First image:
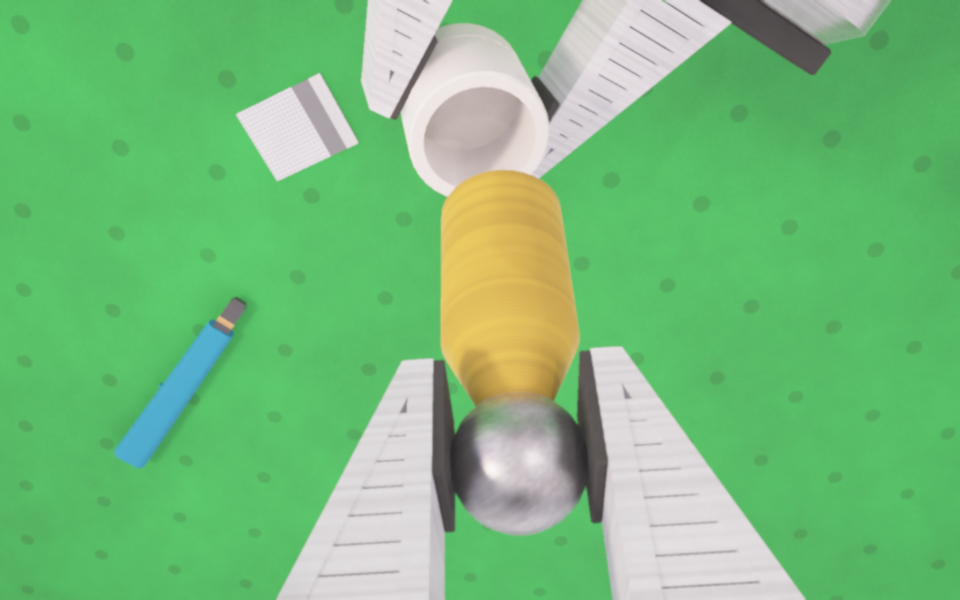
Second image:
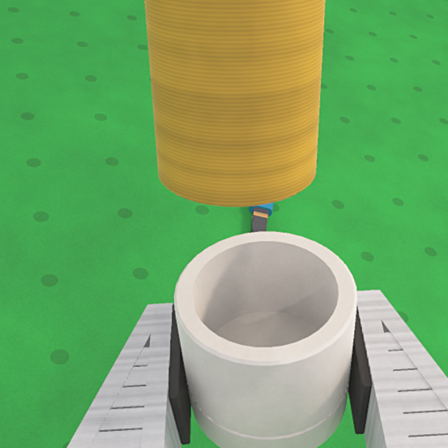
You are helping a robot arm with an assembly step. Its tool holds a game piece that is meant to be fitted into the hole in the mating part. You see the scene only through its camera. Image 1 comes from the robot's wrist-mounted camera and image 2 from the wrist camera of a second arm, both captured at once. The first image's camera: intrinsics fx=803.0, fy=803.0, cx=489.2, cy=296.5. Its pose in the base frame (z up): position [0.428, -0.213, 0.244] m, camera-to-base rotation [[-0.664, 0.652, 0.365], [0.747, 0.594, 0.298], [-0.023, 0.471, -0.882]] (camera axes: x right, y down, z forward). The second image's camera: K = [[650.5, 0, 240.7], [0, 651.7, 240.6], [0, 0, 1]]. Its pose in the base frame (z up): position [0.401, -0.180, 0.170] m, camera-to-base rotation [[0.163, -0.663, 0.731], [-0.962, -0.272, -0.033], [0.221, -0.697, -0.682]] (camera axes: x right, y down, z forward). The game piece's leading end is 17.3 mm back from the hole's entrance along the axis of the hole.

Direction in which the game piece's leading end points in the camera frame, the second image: [0.01, 0.86, 0.50]
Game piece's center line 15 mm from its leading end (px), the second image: [235, 51]
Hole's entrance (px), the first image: [480, 140]
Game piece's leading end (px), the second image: [237, 172]
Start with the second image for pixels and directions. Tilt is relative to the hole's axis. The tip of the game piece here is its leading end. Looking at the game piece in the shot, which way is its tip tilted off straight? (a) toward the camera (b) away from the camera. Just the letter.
a
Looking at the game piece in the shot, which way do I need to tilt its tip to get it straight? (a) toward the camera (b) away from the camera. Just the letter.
b
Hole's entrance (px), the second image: [264, 289]
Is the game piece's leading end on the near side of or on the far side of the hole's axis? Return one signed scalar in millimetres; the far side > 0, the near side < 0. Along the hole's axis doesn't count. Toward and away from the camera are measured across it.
3.8
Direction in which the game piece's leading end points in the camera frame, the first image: [-0.04, -0.73, 0.68]
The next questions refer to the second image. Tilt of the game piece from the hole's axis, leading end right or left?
Left
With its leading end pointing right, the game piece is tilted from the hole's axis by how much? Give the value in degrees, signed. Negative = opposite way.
-2
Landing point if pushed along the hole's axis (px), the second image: [243, 271]
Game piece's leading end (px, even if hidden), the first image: [501, 215]
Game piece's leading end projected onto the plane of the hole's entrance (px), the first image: [482, 164]
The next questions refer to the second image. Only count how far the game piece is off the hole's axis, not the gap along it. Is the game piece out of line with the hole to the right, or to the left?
left
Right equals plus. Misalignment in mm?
-2.9 mm
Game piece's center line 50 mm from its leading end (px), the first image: [520, 484]
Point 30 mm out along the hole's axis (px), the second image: [258, 96]
